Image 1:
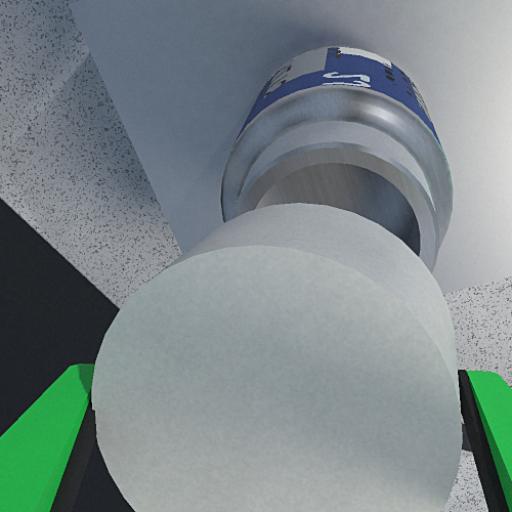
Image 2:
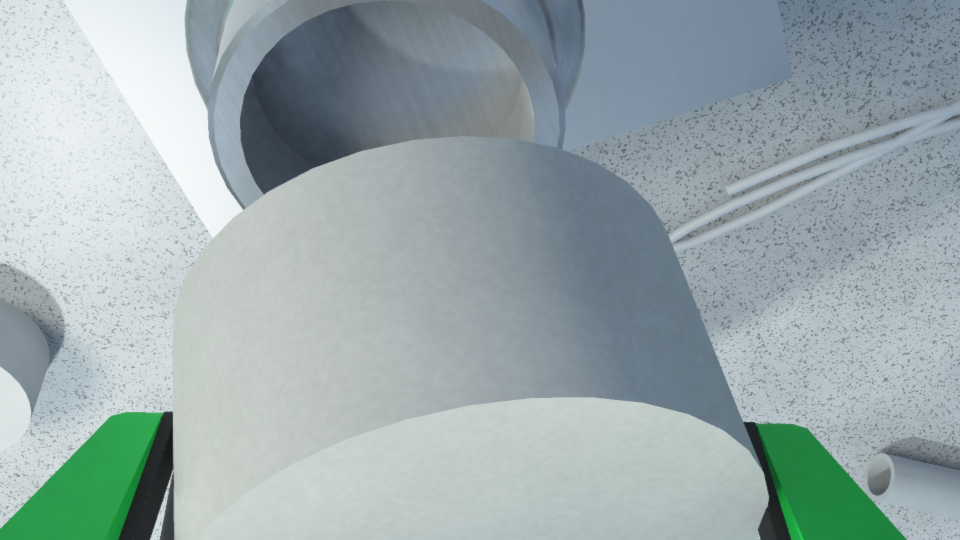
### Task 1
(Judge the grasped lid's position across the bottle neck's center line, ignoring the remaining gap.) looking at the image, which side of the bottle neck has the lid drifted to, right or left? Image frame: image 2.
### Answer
right
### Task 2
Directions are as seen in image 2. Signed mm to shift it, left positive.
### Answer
4.6 mm
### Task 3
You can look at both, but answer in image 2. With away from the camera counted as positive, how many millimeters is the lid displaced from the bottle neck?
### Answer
-2.0 mm
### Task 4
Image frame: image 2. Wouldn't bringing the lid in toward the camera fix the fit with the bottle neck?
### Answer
No
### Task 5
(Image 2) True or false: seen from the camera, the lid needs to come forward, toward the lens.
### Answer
False
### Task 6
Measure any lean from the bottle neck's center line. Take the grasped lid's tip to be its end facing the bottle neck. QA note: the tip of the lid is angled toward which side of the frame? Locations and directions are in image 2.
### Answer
Left
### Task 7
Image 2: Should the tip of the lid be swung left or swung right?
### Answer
It should be swung right.
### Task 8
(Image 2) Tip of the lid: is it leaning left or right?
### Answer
Left.
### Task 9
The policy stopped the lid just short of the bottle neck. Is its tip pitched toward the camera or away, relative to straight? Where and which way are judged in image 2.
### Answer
Its tip is pitched toward the camera.
